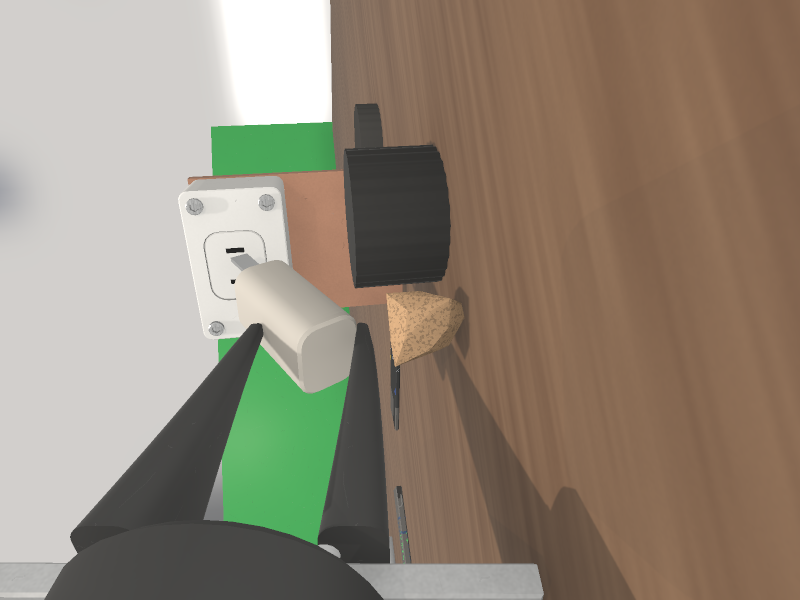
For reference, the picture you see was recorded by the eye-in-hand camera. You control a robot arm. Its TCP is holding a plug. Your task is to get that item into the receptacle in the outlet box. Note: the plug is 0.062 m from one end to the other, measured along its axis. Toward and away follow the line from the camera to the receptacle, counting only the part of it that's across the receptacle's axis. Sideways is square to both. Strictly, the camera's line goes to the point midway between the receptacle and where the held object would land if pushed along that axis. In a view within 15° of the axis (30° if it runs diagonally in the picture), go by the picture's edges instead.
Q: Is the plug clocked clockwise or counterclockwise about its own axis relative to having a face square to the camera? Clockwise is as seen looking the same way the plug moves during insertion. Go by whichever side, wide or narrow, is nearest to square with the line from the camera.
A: clockwise
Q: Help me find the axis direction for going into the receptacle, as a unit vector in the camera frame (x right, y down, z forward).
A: [-0.16, -0.39, 0.91]
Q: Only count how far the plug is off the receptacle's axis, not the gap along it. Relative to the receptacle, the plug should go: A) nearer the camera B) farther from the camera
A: B
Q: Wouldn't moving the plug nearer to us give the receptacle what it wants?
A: No
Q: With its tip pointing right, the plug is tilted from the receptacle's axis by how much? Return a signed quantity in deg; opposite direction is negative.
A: -30
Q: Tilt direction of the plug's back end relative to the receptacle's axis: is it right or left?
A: right
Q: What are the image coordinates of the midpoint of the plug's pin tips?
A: [240, 272]
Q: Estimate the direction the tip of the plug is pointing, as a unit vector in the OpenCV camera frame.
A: [-0.62, -0.43, 0.66]
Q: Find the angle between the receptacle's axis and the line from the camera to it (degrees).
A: 21°
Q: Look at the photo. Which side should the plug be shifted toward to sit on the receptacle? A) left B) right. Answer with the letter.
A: A
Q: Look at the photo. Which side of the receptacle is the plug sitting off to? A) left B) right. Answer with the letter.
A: B
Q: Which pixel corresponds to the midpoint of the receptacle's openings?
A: [237, 266]
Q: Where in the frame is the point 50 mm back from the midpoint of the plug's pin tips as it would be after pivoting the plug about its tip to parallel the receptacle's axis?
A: [220, 334]
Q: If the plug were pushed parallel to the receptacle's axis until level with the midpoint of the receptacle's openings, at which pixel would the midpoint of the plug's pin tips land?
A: [242, 265]
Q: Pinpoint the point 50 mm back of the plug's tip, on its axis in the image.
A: [309, 336]
